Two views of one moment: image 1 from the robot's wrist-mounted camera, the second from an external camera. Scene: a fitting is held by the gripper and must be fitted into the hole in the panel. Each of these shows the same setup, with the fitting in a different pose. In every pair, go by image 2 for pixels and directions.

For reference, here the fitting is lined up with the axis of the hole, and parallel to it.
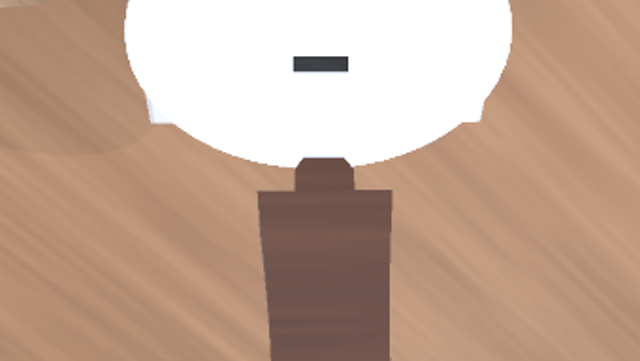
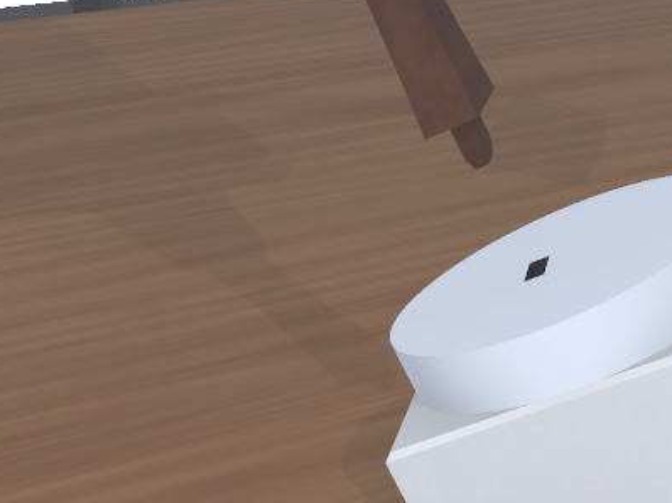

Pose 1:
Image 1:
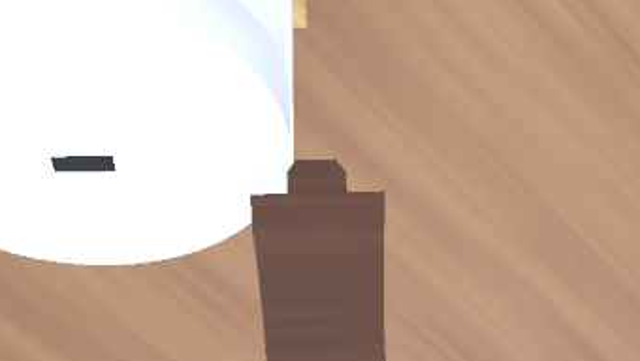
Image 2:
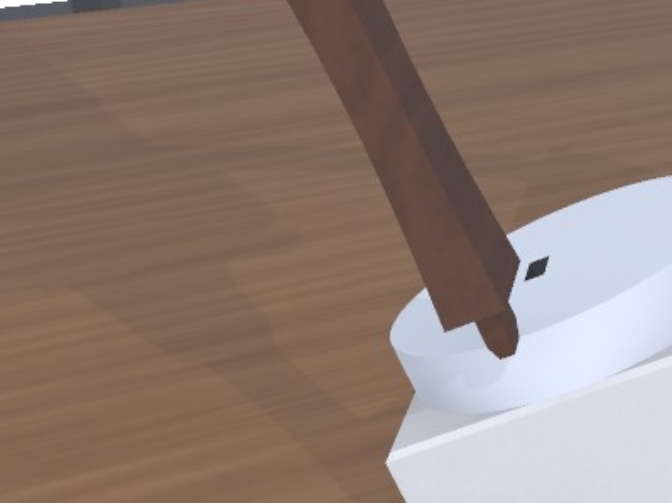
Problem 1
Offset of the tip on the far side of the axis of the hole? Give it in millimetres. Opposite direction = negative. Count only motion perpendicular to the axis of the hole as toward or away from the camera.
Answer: -31.8

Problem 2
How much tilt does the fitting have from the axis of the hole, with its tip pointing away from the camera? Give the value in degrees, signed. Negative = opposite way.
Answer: 1

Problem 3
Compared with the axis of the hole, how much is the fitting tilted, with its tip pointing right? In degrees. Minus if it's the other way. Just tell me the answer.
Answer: 0

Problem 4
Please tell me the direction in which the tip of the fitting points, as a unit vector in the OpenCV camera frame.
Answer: [0.46, 0.87, 0.19]

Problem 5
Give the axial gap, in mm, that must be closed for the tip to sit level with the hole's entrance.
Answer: 0.2 mm

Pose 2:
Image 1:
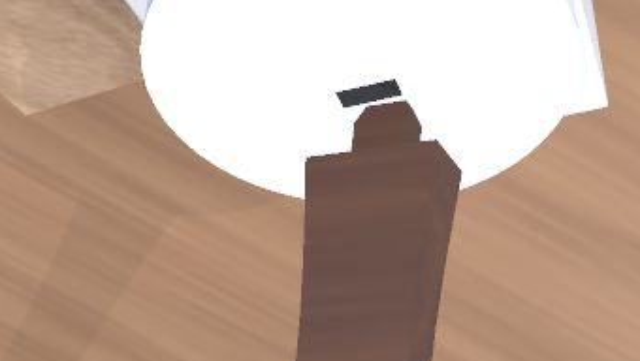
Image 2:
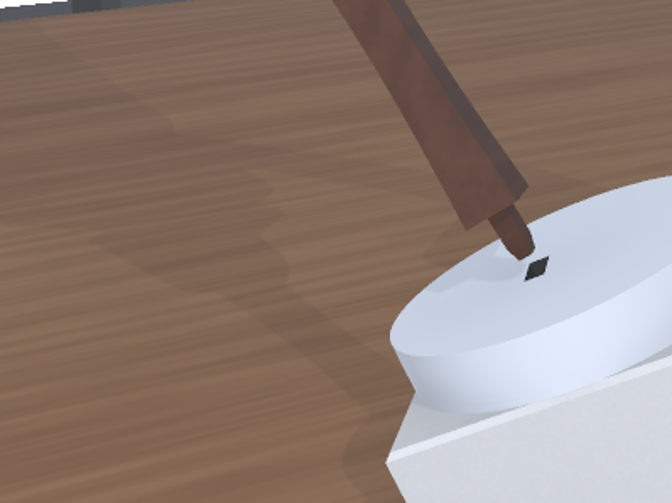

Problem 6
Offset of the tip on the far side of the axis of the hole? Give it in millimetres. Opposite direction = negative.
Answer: -3.1

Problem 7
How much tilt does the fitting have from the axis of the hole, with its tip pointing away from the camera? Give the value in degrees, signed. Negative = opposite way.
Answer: -10

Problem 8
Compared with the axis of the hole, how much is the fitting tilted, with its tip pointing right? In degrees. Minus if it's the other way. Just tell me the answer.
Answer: 6

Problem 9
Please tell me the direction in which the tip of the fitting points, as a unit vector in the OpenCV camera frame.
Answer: [0.53, 0.85, -0.01]

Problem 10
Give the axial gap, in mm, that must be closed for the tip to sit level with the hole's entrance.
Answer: 3.6 mm
